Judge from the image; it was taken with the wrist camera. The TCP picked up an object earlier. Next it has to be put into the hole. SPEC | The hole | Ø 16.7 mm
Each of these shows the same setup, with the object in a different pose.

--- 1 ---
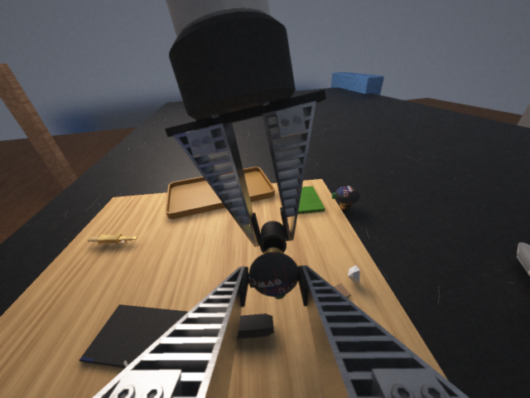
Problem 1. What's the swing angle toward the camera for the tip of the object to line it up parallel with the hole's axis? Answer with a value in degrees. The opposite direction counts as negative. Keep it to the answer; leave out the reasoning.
0.0
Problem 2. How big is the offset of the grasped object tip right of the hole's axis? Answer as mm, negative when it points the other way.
0.0
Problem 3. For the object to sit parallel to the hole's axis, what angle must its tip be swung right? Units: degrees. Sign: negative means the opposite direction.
0.0
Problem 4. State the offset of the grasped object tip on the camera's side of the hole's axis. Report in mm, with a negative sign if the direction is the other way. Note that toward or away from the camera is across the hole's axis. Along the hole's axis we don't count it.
0.0
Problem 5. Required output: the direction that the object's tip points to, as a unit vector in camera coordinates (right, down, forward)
[0.01, -0.43, 0.90]

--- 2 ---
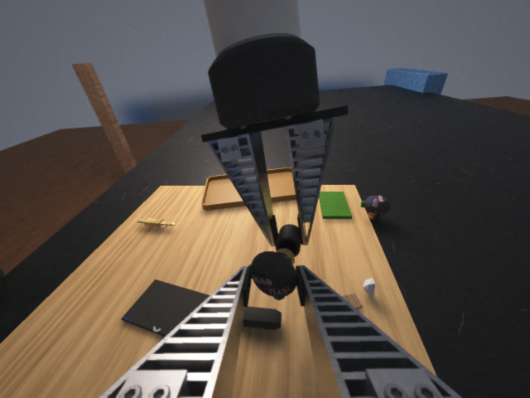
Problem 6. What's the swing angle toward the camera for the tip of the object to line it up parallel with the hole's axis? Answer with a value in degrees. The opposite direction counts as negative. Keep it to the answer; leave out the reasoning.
-3.5
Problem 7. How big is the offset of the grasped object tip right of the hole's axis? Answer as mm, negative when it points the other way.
0.3
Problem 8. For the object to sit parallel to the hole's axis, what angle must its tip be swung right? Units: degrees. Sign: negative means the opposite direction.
-17.0
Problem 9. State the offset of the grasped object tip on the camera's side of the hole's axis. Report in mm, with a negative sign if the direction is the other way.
10.1
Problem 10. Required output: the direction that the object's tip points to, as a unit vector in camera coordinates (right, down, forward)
[0.49, -0.41, 0.77]
